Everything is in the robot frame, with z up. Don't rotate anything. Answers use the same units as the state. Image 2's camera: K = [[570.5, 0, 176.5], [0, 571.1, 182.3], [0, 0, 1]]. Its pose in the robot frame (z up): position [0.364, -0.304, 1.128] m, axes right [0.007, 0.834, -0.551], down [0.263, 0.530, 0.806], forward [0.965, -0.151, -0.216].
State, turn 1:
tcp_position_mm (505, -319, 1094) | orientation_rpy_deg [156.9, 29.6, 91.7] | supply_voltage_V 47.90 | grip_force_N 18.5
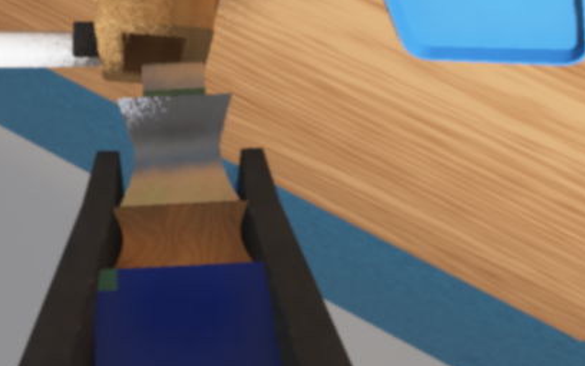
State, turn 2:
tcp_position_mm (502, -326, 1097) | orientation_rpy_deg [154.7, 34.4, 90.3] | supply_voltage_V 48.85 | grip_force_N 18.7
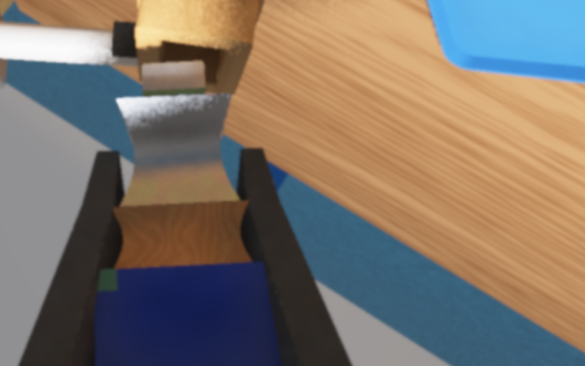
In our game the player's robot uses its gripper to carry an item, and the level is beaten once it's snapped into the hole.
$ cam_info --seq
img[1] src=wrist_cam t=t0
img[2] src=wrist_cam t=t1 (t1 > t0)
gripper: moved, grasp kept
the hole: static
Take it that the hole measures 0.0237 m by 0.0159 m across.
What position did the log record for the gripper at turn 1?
(505, -319, 1094)
